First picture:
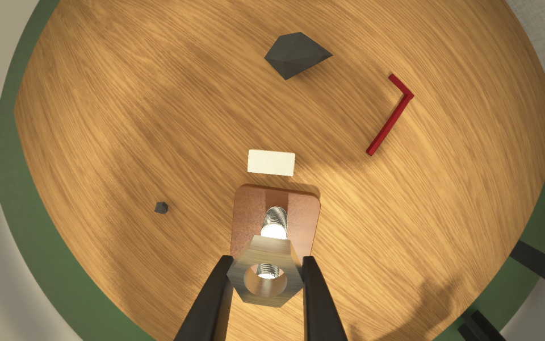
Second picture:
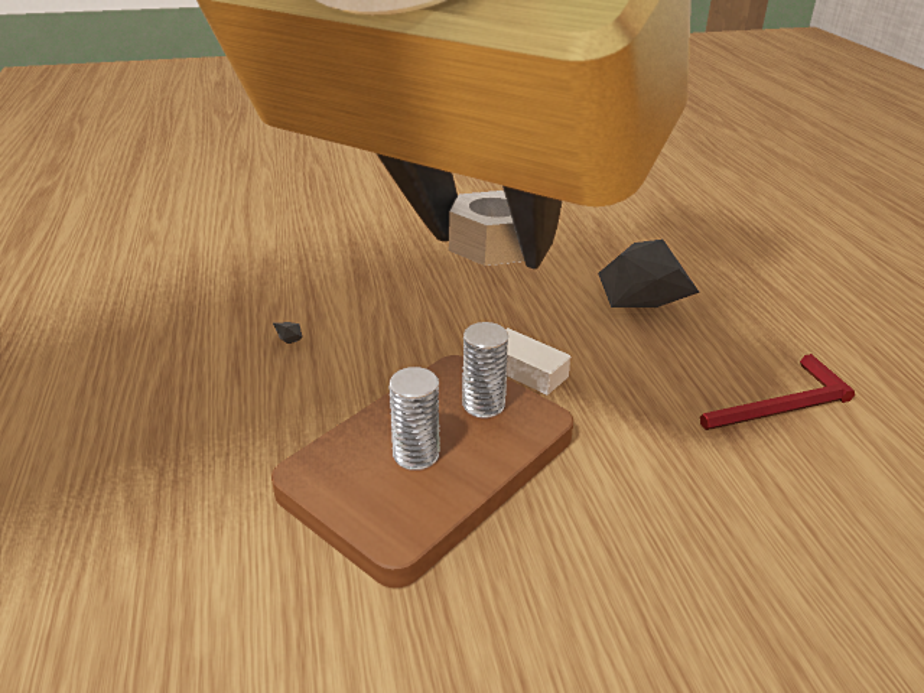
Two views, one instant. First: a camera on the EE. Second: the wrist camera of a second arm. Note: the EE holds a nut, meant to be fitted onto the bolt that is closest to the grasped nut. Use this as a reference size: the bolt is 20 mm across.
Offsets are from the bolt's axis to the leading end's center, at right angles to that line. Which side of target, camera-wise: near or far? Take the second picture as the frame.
Far.

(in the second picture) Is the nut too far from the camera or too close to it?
Too far from the camera, by 2.3 mm.

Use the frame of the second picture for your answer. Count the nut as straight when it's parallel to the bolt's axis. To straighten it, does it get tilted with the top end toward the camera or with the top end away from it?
Top toward

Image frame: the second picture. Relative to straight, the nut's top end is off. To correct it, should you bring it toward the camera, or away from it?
toward

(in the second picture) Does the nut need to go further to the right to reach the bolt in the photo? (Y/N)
N

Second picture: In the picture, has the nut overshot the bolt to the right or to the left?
It has overshot to the right.

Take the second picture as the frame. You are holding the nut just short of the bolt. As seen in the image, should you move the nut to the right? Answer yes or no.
No
